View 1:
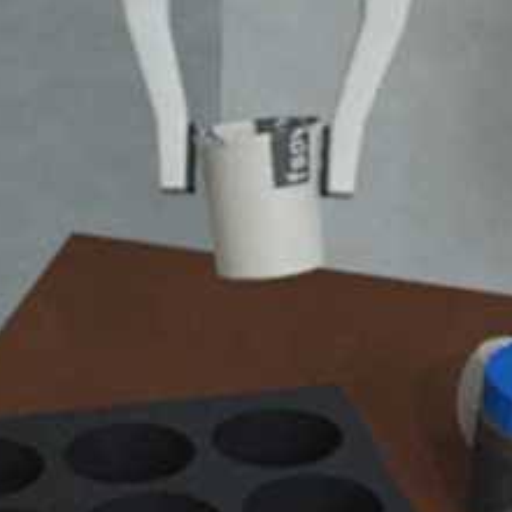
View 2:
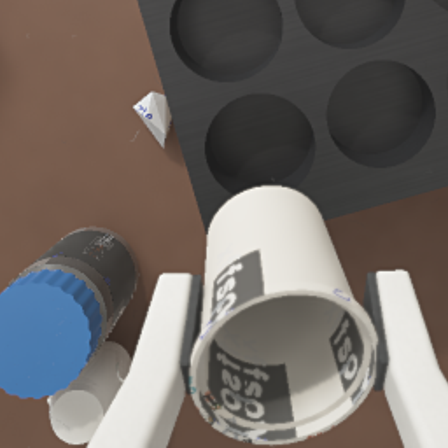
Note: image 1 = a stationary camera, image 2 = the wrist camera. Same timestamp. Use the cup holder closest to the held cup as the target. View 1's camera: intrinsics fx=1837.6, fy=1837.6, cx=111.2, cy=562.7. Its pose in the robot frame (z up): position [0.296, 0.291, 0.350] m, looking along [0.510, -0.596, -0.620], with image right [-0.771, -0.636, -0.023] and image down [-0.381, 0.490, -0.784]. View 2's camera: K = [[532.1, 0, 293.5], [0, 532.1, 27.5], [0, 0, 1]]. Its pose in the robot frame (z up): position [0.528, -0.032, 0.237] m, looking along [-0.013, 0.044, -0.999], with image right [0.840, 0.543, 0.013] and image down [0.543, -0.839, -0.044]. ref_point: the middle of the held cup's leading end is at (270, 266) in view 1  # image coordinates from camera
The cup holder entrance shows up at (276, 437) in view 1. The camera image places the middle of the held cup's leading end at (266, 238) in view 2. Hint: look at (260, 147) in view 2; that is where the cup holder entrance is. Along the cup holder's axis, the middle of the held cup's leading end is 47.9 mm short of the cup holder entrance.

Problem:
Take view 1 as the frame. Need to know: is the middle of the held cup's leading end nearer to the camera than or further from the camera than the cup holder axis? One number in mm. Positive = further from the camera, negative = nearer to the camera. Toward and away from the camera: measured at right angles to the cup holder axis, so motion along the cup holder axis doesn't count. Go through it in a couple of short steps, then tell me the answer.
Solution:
View 1: leading end at (270, 266), cup holder at (276, 437)
View 2: leading end at (266, 238), cup holder at (260, 147)
Let g be the gap along the axis, d the offset away from view 1's camera, and s the offset to the right in view 1
s ≈ -1.9 mm
In view 1 it looks 46.2 mm out along the axis: 0.89 g + 0.45 d = 46.2
In view 2 it looks 21.7 mm out along the axis: 0.3 g + 0.95 d + 0.09 s = 21.7
Solving: g = 47.9 mm, d = 7.9 mm
=> +7.9
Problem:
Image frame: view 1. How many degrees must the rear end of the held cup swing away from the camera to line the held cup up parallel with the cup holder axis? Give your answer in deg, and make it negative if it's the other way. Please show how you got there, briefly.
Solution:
If it were straight, the held cup would be seen about 68° from end-on
It's seen about 79° from end-on
Its rear end leans 79 - 68 = 11° further from the camera, so its leading end points nearer to the camera
=> -11
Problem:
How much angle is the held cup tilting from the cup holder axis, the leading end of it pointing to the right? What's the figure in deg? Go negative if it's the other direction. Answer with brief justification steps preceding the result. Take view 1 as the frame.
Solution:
Leading end at (270, 266)
30 mm back along its center line: (259, 155)
If it were straight, that would be at (270, 159)
The difference has a component of 10.8 px to the left
At about 3.79 px/mm, that's 10.8 / 3.79 = 2.8 mm
Its rear end leans asin(2.8 / 30) = 5° that way, so its leading end points to the right
=> +5
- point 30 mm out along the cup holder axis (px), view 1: (277, 338)
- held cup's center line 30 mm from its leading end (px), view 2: (282, 337)
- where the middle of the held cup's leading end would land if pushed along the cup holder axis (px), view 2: (267, 170)
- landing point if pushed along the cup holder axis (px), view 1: (270, 424)
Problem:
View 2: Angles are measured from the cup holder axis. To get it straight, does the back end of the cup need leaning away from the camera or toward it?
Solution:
Toward the camera
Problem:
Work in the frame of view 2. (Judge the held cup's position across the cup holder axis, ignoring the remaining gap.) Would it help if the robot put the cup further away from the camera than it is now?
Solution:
No
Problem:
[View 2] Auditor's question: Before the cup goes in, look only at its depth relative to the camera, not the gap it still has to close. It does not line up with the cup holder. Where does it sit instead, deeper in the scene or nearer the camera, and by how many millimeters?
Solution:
Deeper in the scene, 7.7 mm
